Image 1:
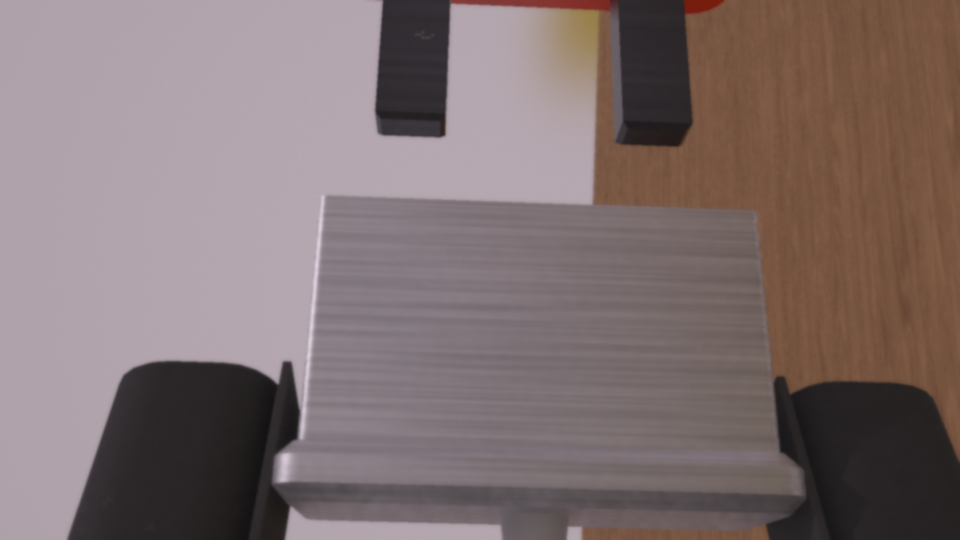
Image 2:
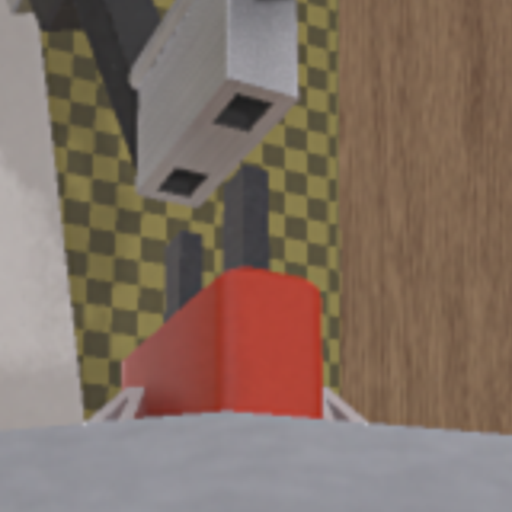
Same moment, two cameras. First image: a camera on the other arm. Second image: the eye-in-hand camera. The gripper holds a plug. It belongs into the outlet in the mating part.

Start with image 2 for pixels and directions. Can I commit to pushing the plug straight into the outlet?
Yes. It's lined up and straight, so slide it straight in.

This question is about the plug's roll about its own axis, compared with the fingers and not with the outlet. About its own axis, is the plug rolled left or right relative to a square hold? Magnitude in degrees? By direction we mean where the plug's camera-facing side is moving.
right, 25.4 deg

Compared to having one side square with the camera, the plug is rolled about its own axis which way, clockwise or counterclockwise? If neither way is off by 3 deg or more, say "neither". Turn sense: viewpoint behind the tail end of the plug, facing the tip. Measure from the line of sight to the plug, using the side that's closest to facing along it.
clockwise
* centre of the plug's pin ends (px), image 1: [532, 133]
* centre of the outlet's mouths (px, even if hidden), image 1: [534, 231]
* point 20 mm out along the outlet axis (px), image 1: [533, 36]
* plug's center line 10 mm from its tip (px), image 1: [532, 40]
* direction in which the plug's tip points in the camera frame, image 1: [-0.02, 0.93, -0.36]
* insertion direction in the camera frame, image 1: [-0.02, 0.93, -0.36]
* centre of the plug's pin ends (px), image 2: [213, 208]
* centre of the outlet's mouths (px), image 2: [210, 150]
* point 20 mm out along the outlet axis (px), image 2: [210, 271]
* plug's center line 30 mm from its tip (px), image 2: [212, 399]
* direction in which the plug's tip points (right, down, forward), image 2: [0.00, -0.96, 0.27]
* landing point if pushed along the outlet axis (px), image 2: [213, 150]
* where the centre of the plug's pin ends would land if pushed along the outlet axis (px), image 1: [532, 232]
